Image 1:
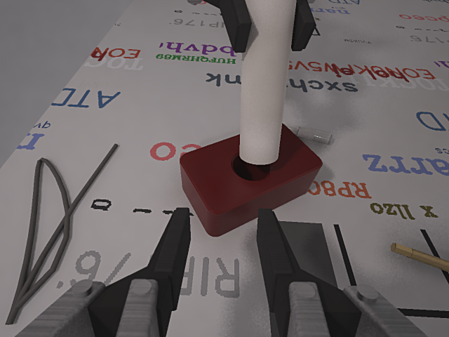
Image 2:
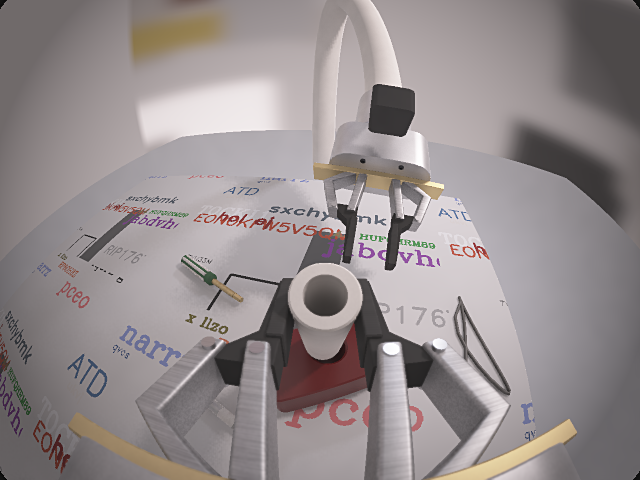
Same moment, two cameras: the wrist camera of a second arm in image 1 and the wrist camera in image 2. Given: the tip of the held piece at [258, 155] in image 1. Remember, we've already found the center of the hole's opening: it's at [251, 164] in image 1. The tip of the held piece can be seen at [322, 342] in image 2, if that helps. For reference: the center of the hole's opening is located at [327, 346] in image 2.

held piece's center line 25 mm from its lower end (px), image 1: [261, 118]
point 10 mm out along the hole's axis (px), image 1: [254, 154]
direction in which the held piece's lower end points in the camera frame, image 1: [0.02, 0.86, 0.51]
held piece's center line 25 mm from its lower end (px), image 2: [323, 334]
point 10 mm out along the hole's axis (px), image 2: [327, 339]
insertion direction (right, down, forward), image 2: [0.01, 0.80, 0.60]
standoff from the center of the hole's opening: 8.0 mm
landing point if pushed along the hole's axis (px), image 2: [322, 347]
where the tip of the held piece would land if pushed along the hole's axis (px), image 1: [256, 163]
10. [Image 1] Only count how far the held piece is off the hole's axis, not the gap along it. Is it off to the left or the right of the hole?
right
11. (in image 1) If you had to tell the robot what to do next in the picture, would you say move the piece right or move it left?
I'd say move it left.
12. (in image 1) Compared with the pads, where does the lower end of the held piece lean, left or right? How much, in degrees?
1° right
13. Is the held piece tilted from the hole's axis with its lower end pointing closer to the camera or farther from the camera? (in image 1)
closer
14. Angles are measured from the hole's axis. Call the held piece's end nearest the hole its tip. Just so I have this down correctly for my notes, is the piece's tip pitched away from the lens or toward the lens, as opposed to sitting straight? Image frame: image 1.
Toward
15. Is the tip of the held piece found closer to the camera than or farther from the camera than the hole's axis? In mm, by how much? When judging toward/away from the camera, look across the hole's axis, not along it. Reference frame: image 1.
1.9 mm farther
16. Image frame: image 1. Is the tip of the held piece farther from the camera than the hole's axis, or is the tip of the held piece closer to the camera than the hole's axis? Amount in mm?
1.9 mm farther
